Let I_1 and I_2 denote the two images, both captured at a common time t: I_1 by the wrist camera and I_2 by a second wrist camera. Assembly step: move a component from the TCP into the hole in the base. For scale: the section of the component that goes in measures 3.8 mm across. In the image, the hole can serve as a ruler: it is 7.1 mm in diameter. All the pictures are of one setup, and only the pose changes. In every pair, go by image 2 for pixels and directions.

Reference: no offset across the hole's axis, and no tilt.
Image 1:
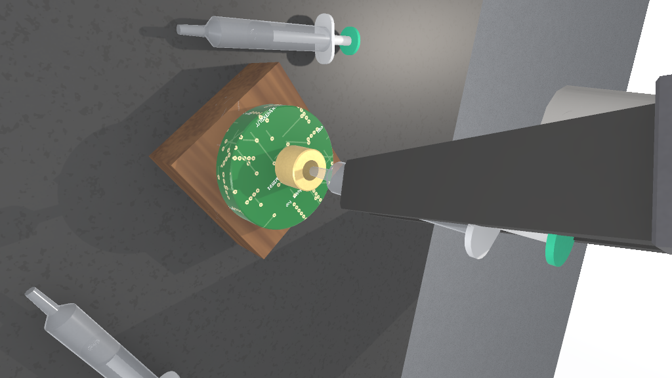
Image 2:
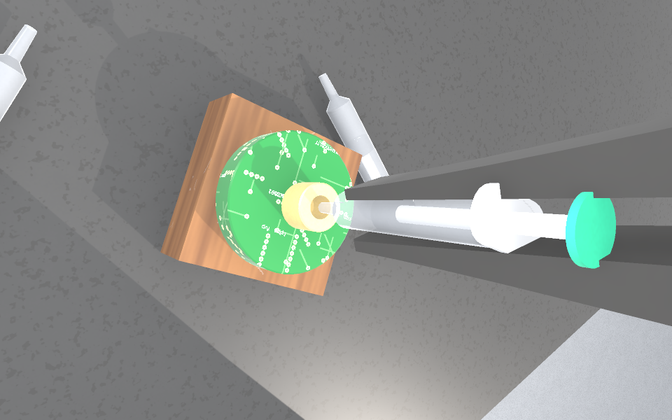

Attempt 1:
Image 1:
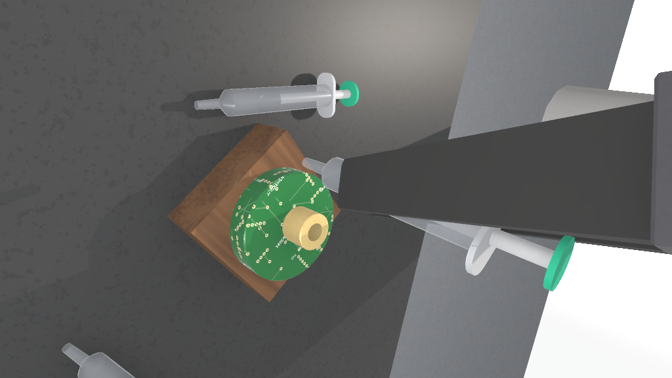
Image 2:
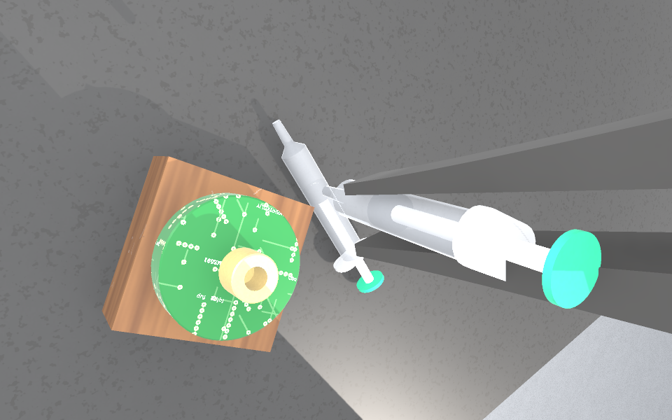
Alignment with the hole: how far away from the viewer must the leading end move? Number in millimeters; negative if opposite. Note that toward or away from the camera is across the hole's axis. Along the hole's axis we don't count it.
-10.1
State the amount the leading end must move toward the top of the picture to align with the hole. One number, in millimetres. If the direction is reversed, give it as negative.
-29.9
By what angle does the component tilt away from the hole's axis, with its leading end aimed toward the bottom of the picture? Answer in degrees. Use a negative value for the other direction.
-5

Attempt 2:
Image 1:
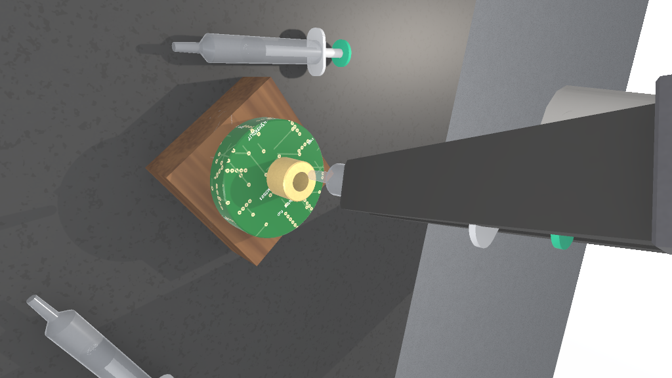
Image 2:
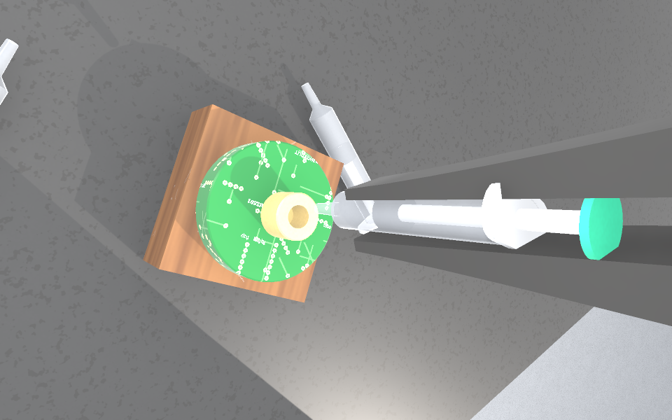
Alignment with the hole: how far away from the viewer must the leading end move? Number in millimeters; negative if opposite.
-2.4
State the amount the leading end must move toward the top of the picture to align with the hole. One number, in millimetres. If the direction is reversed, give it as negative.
-3.1
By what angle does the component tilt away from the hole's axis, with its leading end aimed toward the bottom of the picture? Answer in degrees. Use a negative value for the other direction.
+1

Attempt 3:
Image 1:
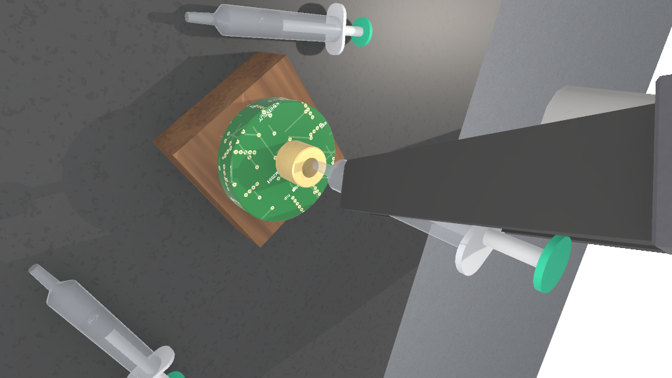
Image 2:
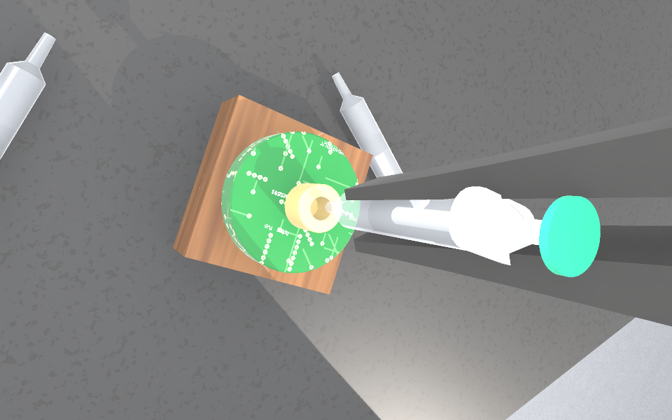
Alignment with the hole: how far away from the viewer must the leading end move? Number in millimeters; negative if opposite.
-1.4
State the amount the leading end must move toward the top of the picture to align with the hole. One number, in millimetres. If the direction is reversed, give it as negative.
-0.8
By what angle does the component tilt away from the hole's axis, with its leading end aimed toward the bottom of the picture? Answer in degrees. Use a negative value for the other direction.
+1

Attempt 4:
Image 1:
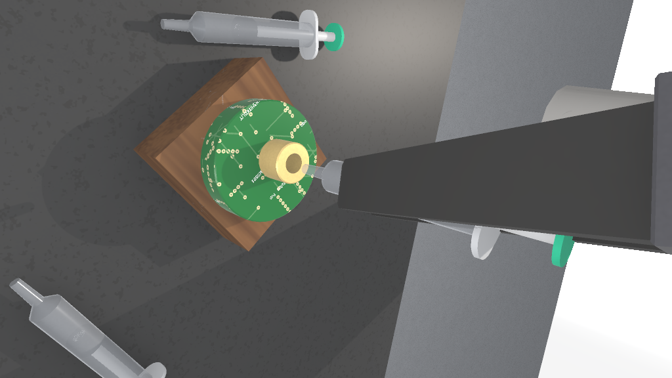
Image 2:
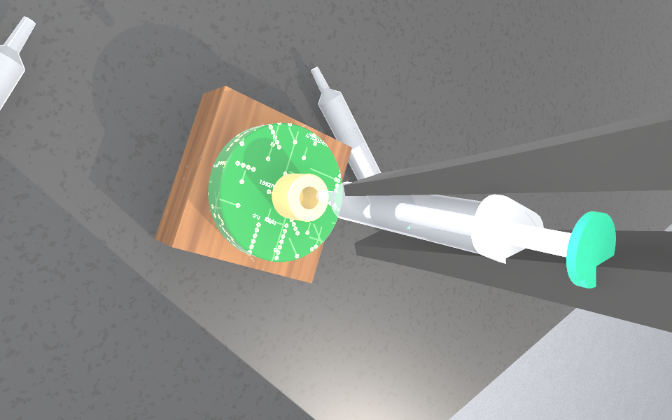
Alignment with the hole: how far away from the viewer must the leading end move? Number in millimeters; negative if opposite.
+1.2
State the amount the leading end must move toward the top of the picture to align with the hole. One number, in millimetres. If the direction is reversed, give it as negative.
-1.1
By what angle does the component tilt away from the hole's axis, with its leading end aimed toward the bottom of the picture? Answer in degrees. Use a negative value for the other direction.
-4

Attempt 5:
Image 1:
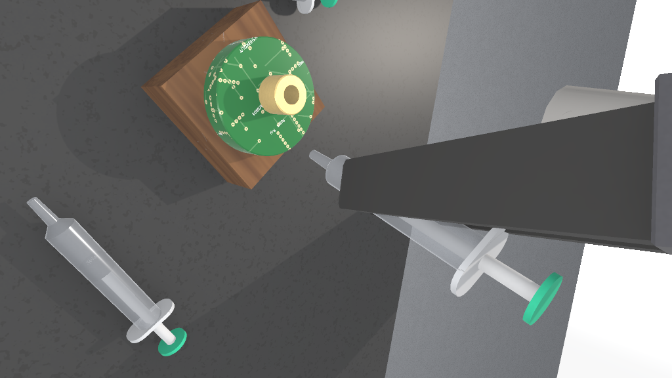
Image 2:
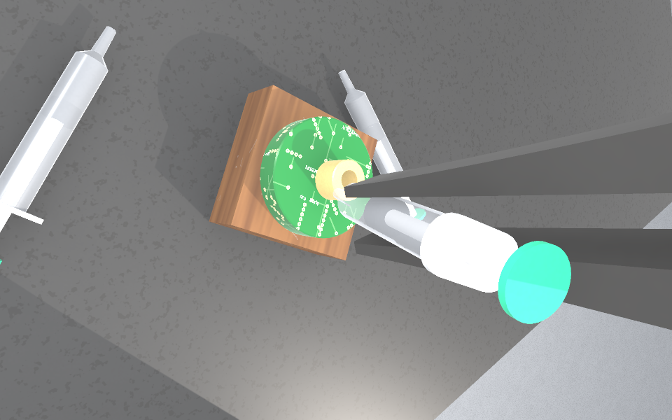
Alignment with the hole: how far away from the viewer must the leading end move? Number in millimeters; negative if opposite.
+19.8
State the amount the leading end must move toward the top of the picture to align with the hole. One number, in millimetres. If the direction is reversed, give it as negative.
+4.2
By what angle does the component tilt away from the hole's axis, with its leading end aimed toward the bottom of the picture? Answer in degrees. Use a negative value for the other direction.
-9
